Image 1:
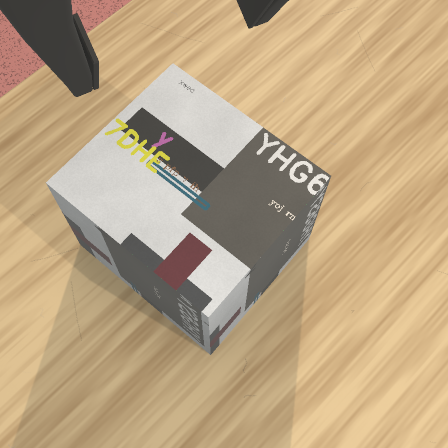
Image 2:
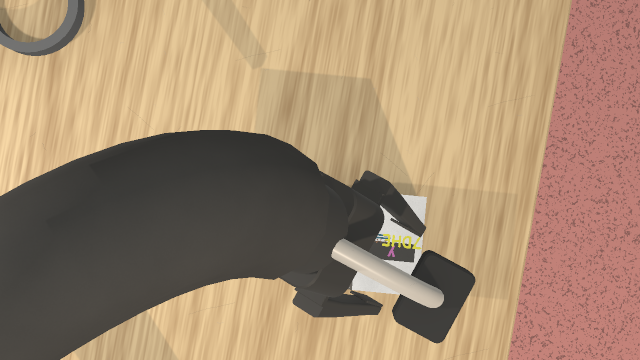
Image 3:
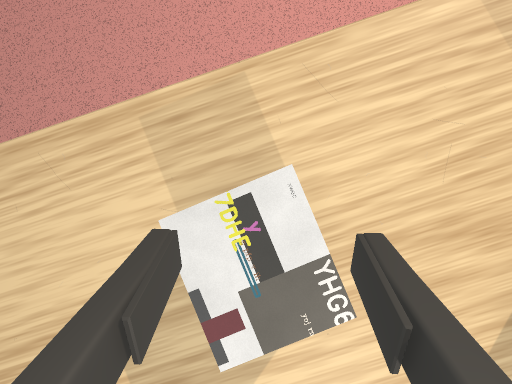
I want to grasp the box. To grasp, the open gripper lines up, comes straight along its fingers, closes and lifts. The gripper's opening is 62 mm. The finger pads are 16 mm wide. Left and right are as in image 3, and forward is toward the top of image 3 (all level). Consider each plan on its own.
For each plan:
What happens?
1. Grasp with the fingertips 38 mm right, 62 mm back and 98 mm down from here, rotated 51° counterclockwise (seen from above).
It slips out as the fingers close.
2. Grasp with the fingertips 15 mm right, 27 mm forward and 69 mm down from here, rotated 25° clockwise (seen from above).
It slips out as the fingers close.
